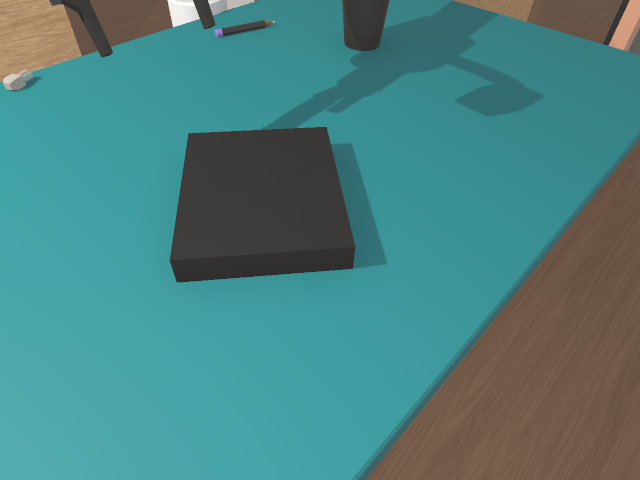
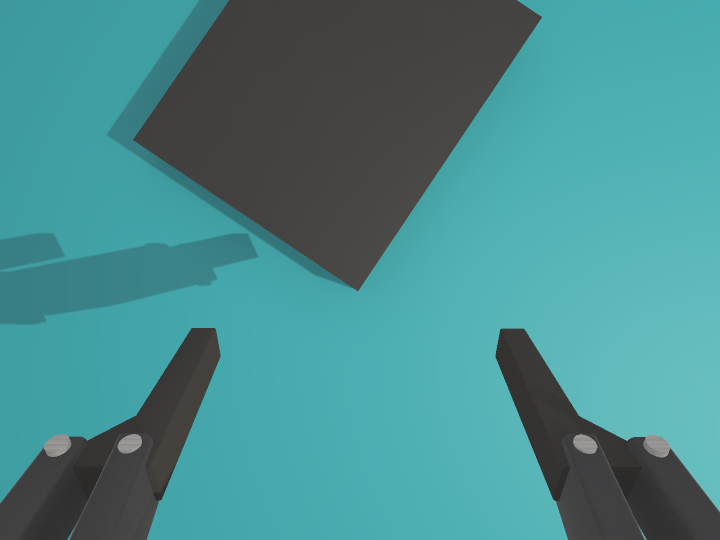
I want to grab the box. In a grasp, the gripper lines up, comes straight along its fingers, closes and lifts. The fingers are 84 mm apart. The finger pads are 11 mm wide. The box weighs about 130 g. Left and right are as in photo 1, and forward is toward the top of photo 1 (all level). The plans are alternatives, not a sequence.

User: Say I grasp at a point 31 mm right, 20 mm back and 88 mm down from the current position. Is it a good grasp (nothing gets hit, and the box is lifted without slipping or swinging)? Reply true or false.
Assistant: false

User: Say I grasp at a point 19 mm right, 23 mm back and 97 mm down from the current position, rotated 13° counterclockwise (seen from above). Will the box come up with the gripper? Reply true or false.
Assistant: false
